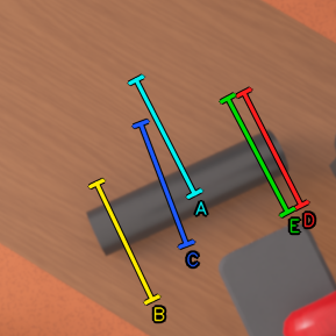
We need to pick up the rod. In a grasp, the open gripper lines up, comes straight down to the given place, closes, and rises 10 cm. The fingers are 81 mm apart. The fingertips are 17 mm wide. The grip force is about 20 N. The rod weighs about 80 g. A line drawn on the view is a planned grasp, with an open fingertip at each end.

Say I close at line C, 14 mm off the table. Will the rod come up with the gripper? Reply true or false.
true
